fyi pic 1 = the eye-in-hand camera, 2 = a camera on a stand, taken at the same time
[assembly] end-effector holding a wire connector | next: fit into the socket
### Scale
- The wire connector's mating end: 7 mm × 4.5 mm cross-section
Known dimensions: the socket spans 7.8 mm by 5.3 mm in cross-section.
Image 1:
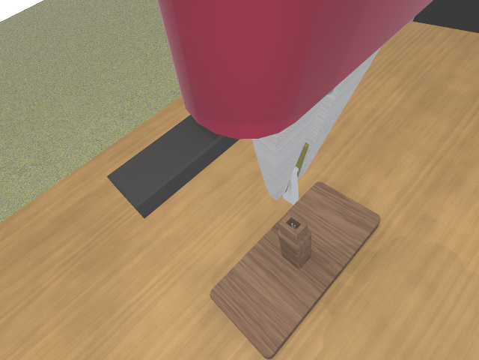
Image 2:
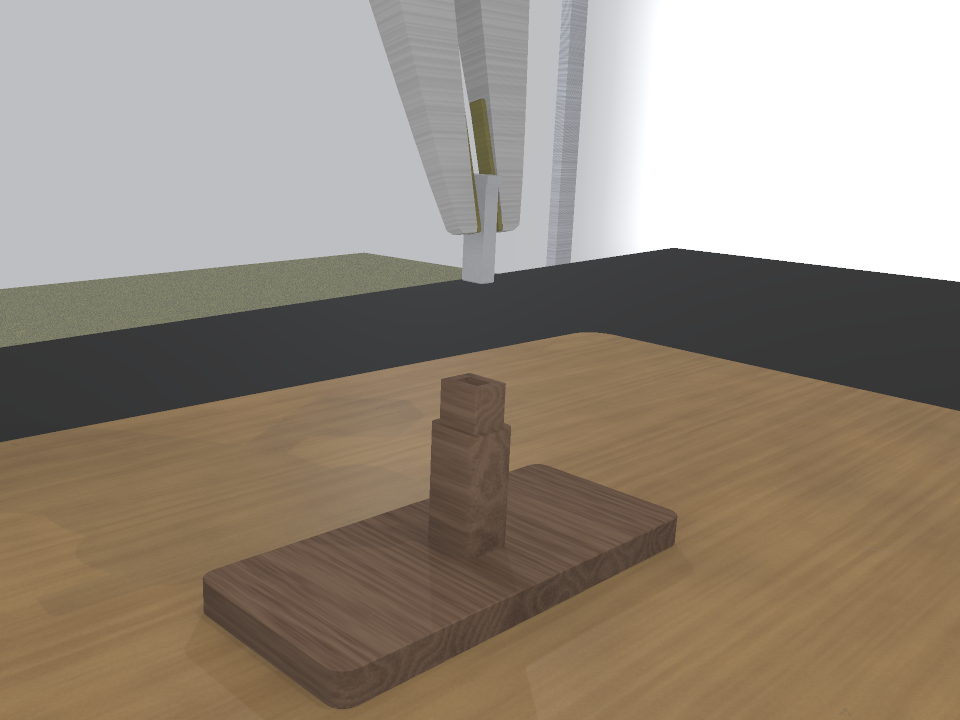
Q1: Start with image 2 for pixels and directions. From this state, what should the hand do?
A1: It's lined up and straight, so slide it straight in.

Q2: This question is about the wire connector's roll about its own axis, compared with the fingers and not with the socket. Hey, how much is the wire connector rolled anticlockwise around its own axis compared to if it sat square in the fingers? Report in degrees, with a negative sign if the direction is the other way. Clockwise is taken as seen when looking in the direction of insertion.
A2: 0
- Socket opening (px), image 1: (293, 223)
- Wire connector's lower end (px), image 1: (290, 199)
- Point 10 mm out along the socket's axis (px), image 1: (292, 214)
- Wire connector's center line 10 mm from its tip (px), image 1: (289, 188)
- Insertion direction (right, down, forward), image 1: [0.19, 0.61, 0.77]
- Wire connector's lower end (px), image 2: (477, 281)
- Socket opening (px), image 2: (473, 381)
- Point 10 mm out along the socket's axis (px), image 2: (475, 343)
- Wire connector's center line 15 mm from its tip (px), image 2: (480, 222)
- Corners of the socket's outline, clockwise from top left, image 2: (455, 379), (470, 376), (491, 382), (476, 386)
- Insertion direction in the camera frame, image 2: [-0.04, 0.97, 0.24]
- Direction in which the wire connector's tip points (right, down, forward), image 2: [-0.04, 0.97, 0.24]
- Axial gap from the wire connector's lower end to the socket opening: 0.026 m
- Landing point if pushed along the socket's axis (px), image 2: (473, 381)
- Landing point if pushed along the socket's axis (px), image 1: (293, 223)

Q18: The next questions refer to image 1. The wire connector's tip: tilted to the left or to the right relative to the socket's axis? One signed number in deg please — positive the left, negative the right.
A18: 0
